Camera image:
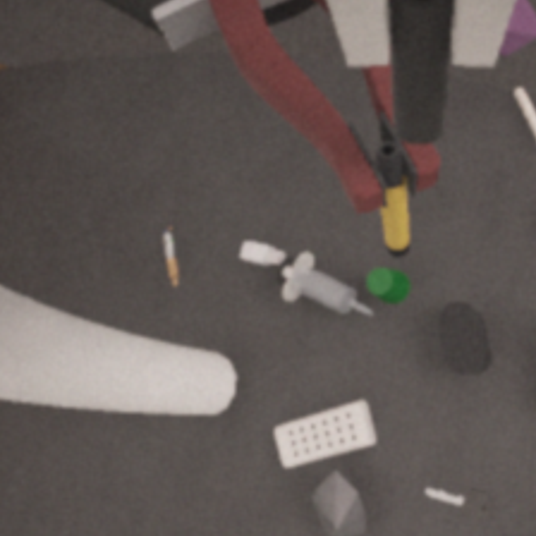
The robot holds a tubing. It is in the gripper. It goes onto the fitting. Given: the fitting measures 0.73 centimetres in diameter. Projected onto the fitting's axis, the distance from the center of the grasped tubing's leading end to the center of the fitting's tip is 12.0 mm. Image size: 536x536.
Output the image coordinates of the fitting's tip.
[388, 150]

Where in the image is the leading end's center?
[419, 127]

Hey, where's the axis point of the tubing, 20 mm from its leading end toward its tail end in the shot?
[420, 71]

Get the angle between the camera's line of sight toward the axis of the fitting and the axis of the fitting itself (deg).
33

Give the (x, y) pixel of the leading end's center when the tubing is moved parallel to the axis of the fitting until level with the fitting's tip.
[419, 152]

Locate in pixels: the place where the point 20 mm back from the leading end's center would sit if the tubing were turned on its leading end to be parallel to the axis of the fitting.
[418, 78]

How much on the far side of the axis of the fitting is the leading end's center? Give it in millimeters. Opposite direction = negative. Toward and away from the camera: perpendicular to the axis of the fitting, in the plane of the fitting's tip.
-1

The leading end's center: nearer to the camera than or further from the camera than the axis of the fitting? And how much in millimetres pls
1 mm nearer

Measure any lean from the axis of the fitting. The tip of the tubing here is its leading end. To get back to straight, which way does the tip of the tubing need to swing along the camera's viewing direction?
Away from the camera

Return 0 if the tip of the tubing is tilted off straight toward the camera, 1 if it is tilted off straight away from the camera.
0

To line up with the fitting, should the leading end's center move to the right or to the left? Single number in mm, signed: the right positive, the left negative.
-8

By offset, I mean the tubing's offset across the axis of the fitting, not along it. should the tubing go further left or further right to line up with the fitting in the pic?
further left
